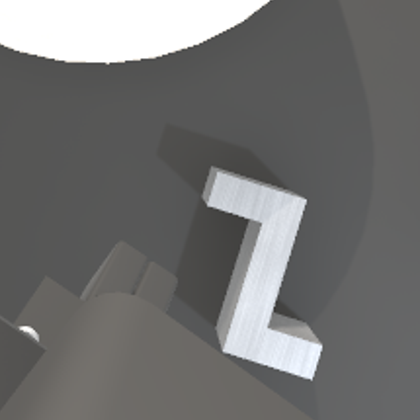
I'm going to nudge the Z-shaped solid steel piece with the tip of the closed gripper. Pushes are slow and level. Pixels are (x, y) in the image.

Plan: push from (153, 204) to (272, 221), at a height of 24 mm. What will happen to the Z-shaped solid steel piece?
It slides, and turns clockwise by about 20° (seen from above).
